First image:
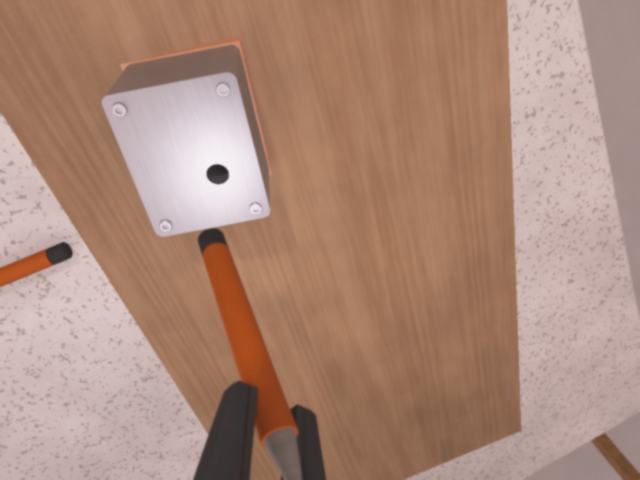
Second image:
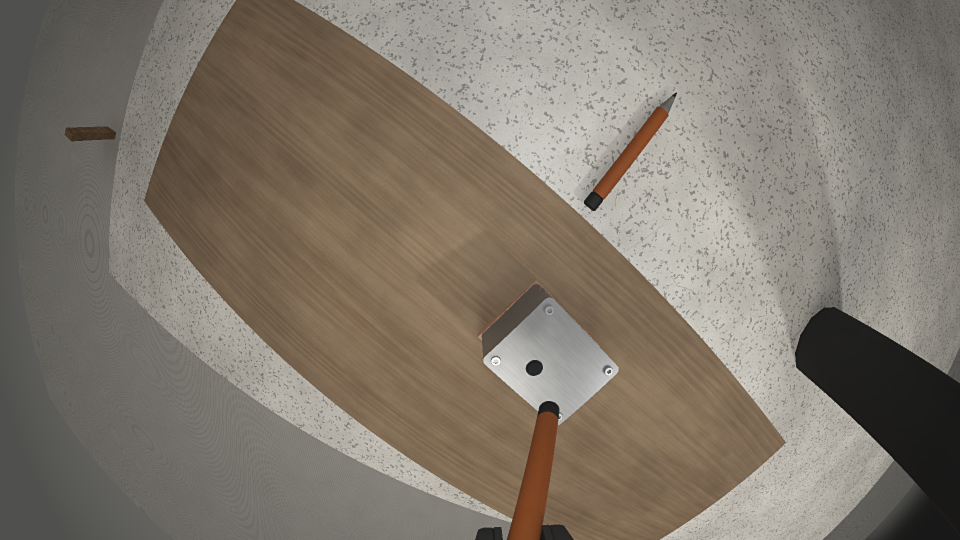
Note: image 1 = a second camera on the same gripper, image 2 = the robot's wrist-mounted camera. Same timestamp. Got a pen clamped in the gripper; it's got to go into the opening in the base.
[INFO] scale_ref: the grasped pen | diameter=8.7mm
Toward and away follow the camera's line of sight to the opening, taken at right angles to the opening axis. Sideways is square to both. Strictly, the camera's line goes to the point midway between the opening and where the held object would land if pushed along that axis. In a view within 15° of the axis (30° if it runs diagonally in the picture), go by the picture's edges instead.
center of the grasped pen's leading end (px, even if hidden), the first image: [210, 236]
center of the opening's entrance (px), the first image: [217, 174]
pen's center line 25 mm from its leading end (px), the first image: [228, 288]
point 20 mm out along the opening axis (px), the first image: [214, 199]
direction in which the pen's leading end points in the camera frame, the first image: [-0.36, -0.60, 0.71]
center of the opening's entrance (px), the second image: [534, 368]
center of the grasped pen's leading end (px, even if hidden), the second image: [549, 408]
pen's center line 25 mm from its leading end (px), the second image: [542, 445]
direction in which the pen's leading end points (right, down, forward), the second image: [0.26, -0.21, 0.94]
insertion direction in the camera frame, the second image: [-0.02, -0.14, 0.99]
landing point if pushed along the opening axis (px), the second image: [533, 367]
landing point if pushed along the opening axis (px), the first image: [218, 175]
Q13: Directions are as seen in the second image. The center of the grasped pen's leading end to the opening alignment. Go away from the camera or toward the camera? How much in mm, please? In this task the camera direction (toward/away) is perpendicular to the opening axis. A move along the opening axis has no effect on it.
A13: 0 mm
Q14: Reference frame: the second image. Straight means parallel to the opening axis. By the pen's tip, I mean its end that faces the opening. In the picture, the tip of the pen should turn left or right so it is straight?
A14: left
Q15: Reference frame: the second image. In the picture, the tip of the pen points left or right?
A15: right
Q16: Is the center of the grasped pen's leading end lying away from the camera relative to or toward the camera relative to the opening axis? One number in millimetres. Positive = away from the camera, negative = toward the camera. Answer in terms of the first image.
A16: 0
